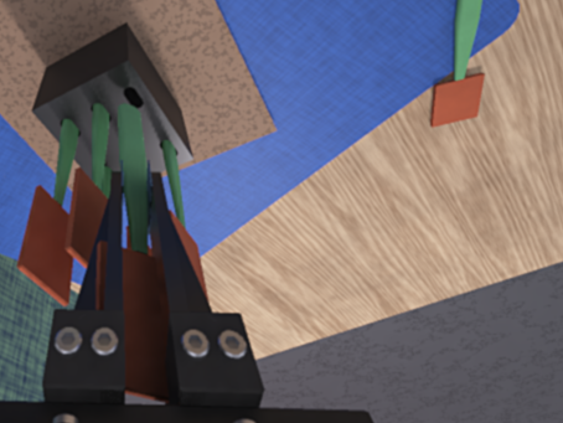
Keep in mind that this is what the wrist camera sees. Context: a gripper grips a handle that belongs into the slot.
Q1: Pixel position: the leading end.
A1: (128, 107)
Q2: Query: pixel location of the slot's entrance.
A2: (133, 97)
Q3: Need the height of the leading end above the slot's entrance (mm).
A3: 8.0
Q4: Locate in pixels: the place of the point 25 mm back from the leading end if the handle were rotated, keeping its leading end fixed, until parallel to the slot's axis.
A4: (129, 136)
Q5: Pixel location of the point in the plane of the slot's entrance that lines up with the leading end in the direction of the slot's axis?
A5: (128, 98)
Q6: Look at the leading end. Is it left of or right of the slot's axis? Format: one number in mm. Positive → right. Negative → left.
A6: -2.9
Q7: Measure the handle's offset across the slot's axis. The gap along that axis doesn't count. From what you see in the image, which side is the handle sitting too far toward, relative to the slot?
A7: The left
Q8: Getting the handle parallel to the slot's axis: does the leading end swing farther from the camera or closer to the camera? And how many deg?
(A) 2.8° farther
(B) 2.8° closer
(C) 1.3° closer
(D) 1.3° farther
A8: B
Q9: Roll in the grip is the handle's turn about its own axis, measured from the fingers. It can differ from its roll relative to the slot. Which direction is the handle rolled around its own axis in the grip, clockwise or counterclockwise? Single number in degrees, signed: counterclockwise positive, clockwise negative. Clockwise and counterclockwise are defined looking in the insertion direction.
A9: -25.2
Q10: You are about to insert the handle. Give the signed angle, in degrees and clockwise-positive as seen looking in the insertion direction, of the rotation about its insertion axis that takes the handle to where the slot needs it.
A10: +33.7°
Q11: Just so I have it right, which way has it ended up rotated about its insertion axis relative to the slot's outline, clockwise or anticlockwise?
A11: Anticlockwise
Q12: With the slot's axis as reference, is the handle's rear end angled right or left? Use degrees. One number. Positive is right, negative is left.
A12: 1.2
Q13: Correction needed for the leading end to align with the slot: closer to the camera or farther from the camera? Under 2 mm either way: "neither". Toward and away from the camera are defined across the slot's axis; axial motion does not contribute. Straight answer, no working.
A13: neither
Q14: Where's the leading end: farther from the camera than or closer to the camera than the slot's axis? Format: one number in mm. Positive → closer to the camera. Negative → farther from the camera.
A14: -0.6
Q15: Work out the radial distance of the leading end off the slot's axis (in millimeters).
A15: 2.9
